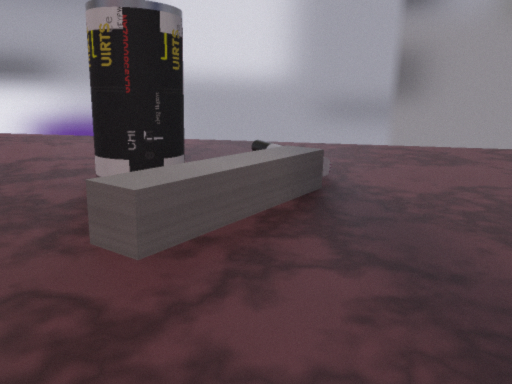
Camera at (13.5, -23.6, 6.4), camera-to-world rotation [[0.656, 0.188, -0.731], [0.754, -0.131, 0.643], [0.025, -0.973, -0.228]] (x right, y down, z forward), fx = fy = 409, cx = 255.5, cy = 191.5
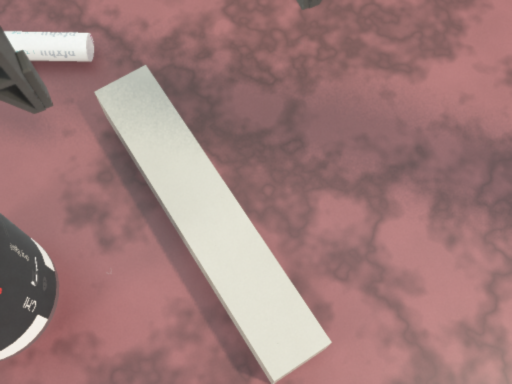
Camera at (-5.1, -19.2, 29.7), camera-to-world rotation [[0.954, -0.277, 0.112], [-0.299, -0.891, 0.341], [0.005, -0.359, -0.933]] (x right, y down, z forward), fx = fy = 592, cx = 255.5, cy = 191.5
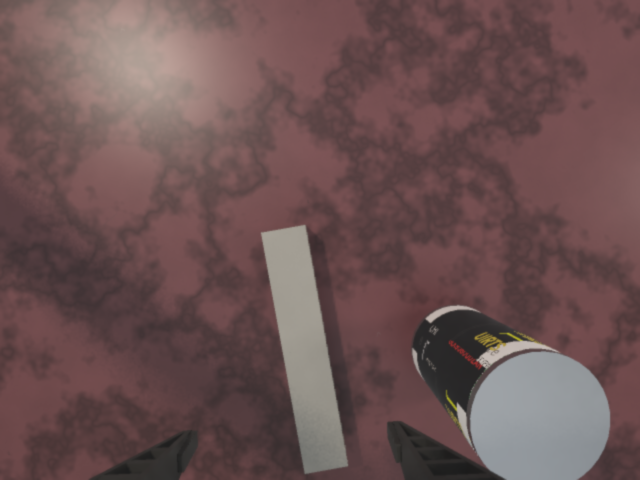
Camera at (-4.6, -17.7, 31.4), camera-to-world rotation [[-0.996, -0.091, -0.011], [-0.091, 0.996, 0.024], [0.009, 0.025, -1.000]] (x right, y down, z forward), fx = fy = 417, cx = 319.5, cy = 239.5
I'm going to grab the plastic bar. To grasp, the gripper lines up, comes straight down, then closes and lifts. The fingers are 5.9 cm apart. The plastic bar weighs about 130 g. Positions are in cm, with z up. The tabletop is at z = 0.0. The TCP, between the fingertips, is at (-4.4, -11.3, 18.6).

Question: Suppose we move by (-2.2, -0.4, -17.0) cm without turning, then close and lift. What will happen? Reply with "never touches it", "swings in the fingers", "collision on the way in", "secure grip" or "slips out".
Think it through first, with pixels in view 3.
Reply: Open fingertips: (295, 316) and (377, 313)
Their height above the table: 1.5 cm
Way in: a finger hits the plastic bar at (294, 317).
Answer: collision on the way in

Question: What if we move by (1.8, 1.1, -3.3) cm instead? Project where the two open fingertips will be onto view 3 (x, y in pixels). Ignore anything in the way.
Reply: (174, 418) and (325, 412)

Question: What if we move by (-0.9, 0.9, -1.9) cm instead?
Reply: (236, 438) and (401, 431)

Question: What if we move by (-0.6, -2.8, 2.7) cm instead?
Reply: (201, 381) and (440, 371)
